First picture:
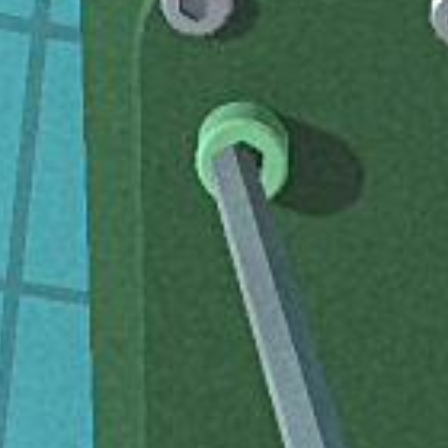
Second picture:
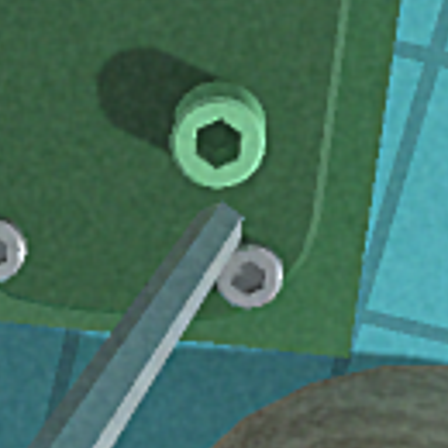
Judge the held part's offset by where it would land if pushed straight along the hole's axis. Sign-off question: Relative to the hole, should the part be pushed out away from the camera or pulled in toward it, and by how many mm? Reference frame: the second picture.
In toward the camera, 3.5 mm
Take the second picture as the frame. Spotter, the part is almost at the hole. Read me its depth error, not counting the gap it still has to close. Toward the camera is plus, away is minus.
-3.5 mm
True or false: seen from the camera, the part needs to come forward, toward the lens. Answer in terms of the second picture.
True
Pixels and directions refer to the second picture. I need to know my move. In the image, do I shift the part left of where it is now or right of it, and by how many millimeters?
Left of it, 0.7 mm
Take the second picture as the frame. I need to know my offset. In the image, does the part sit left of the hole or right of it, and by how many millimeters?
Right of it, 0.7 mm
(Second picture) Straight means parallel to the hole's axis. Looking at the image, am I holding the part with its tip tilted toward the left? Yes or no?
No
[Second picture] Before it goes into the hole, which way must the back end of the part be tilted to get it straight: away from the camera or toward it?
The back end must be tilted 5° away from the camera.
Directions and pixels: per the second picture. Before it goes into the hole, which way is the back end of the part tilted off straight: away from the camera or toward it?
The back end is tilted 5° toward the camera.
